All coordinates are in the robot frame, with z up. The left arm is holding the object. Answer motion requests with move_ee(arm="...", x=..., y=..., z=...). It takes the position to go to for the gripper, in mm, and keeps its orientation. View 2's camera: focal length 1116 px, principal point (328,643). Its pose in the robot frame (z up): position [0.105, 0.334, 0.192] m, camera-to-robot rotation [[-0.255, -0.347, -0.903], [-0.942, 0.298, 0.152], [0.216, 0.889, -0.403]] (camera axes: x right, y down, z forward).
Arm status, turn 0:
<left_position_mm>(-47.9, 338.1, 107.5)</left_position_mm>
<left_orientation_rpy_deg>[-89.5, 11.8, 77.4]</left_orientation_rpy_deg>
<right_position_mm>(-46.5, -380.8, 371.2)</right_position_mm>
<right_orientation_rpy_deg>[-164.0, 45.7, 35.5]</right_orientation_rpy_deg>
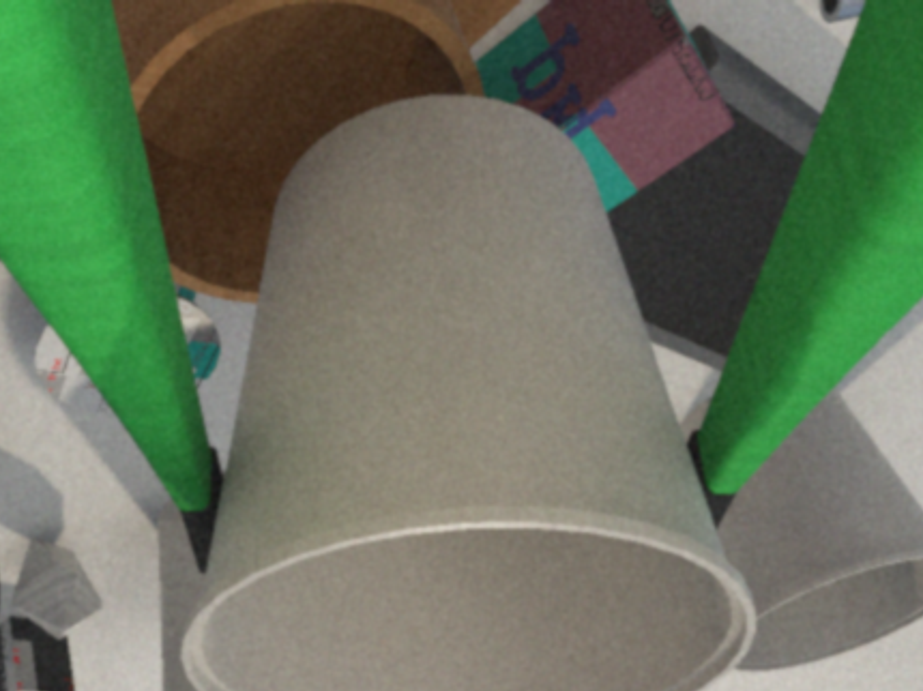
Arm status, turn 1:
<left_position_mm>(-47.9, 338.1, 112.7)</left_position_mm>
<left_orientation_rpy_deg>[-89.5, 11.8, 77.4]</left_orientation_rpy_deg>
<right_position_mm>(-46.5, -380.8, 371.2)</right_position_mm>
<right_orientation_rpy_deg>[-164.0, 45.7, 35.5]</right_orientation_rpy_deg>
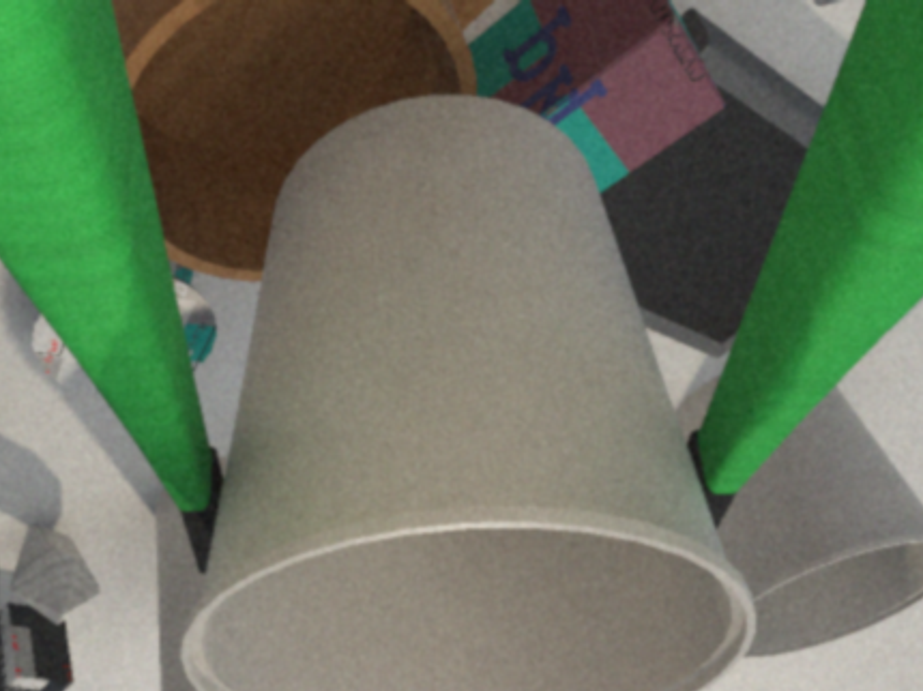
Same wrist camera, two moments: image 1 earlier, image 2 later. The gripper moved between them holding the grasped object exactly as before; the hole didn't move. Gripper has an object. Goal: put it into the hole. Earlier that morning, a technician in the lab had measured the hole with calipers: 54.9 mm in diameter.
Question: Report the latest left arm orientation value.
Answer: [-89.5, 11.8, 77.4]
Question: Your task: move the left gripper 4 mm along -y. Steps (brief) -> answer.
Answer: Now at (-47.9, 338.1, 112.7)
Move by (0.0, -4.0, 0.0)
x: -47.9 + 0.0 = -47.9
y: 338.1 - 4.0 = 334.1
z: 112.7 + 0.0 = 112.7
Answer: move_ee(arm="left", x=-47.9, y=334.1, z=112.7)
